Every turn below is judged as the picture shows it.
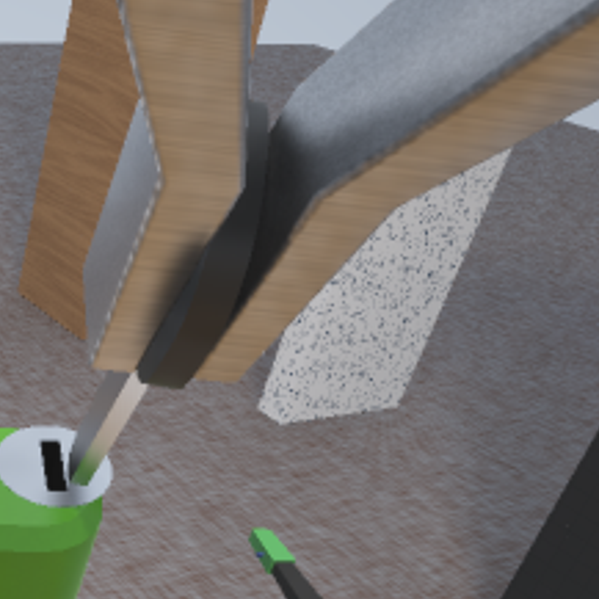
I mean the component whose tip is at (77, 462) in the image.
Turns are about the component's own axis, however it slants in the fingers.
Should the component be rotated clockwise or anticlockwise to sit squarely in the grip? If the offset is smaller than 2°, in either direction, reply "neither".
anticlockwise
